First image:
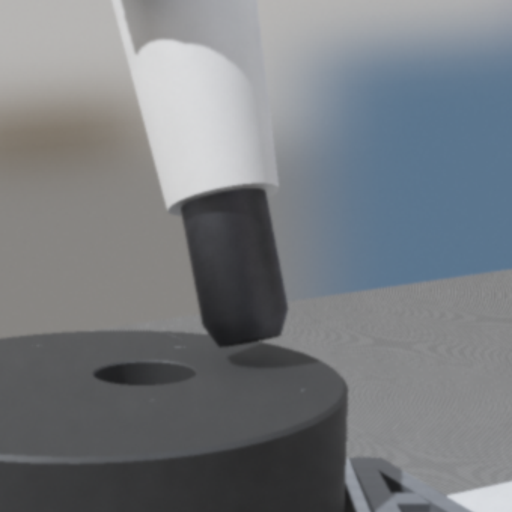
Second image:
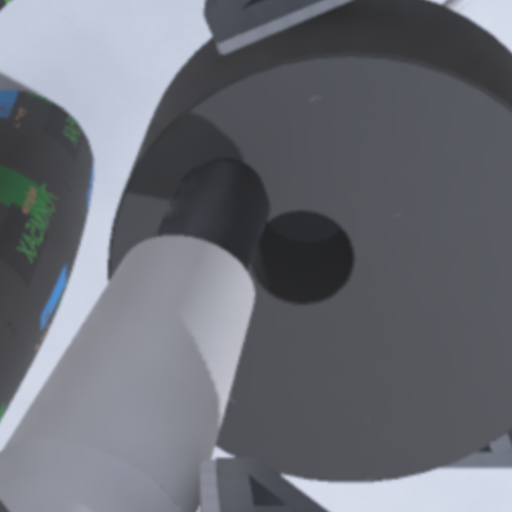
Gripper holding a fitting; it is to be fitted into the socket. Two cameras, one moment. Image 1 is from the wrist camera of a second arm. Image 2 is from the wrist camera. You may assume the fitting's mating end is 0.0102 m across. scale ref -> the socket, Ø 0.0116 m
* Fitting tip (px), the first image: (249, 341)
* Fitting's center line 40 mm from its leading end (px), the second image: (111, 456)
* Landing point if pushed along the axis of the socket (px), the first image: (249, 364)
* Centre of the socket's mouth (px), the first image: (145, 372)
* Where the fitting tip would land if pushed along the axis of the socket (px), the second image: (233, 175)
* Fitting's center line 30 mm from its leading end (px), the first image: (202, 91)
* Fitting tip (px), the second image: (231, 184)
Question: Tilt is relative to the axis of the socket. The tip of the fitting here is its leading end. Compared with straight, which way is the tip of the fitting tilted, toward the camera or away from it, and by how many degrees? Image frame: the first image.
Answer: Toward the camera, 16°
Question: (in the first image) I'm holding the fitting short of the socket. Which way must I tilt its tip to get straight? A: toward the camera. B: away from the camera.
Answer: B
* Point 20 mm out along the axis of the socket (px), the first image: (141, 195)
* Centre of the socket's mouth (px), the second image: (301, 258)
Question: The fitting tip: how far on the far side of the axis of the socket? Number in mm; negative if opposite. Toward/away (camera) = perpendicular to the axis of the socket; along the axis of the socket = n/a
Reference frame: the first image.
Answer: 3.4
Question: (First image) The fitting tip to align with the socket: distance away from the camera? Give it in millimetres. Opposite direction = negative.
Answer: -3.4
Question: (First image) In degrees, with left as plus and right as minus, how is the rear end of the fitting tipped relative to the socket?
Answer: +10°
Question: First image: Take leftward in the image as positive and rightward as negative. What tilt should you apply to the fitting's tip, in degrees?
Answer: 10°
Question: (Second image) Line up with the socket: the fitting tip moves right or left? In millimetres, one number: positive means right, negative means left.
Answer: 8.9
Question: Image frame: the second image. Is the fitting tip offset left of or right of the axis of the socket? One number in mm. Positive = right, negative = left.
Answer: -8.9
